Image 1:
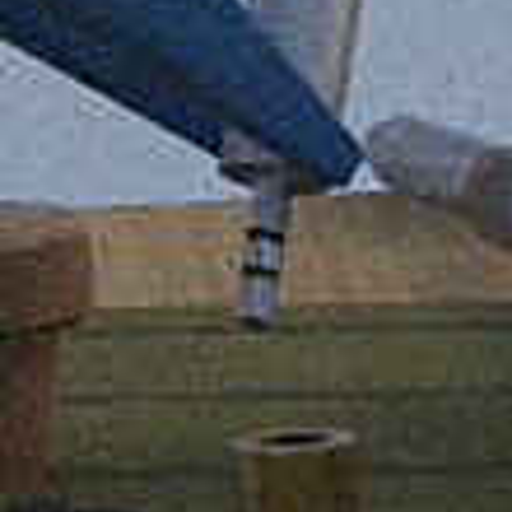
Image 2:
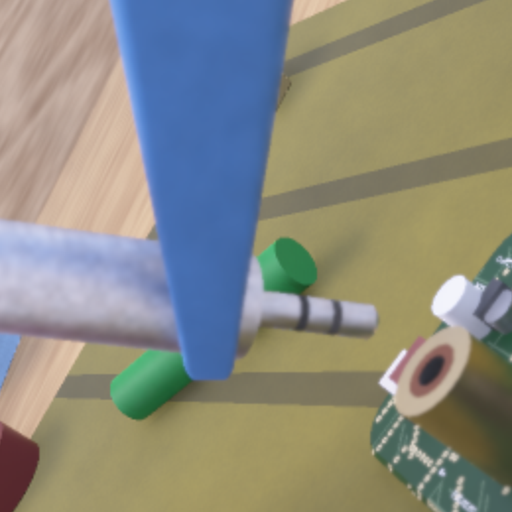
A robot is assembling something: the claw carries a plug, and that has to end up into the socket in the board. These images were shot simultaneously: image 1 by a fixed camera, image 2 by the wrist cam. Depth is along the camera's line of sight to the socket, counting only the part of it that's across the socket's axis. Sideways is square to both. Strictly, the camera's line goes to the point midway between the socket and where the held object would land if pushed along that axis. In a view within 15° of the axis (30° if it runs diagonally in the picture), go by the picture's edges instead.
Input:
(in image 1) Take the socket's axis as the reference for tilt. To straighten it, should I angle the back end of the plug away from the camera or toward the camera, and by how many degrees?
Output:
Toward the camera, 24.2 degrees
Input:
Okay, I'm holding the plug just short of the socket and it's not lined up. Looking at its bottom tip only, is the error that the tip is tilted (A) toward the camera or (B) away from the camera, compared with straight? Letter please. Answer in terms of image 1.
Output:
A
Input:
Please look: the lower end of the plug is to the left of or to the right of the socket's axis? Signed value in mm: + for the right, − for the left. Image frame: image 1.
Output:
-3.2
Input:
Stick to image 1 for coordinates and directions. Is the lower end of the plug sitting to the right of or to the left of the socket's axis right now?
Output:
left
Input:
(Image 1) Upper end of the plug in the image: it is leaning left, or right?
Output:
right
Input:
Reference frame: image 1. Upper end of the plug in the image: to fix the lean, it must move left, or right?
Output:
left
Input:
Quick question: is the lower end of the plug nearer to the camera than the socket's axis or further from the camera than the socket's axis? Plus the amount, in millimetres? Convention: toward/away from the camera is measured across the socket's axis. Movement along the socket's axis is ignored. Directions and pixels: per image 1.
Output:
1.5 mm further
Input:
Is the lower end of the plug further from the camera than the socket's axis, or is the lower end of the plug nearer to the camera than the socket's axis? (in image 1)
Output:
further
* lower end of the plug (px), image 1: [252, 326]
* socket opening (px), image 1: [294, 440]
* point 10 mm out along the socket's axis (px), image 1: [289, 331]
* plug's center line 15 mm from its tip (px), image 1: [277, 168]
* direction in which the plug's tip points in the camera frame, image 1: [-0.09, 0.95, -0.30]
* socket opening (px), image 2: [431, 370]
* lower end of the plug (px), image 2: [373, 322]
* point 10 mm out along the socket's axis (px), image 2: [362, 319]
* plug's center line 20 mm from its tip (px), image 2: [184, 299]
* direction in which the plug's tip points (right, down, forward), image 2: [0.93, 0.09, 0.35]
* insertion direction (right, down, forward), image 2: [0.76, 0.51, 0.39]
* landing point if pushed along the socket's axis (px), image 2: [447, 377]
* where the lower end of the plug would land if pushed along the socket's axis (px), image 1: [257, 438]
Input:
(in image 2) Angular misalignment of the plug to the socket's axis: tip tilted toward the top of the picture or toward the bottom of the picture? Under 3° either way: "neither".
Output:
up
